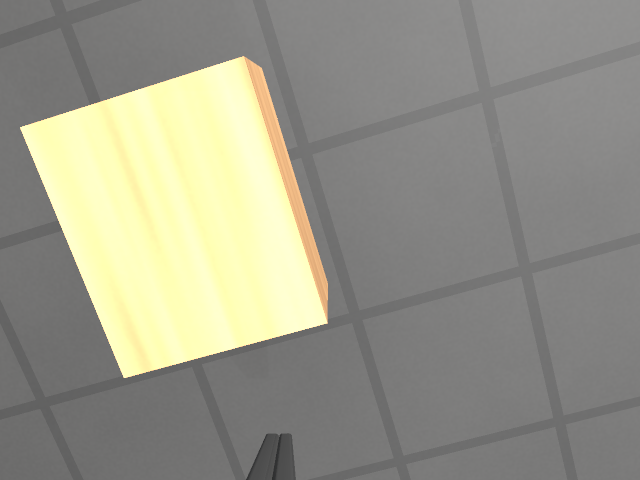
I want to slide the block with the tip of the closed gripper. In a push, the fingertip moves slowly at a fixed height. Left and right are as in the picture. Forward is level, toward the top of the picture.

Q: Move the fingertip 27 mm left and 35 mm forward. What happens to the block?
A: It slides, and turns clockwise by about 35° (seen from above).

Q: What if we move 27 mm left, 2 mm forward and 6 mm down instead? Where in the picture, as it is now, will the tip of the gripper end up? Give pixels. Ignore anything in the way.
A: (141, 418)
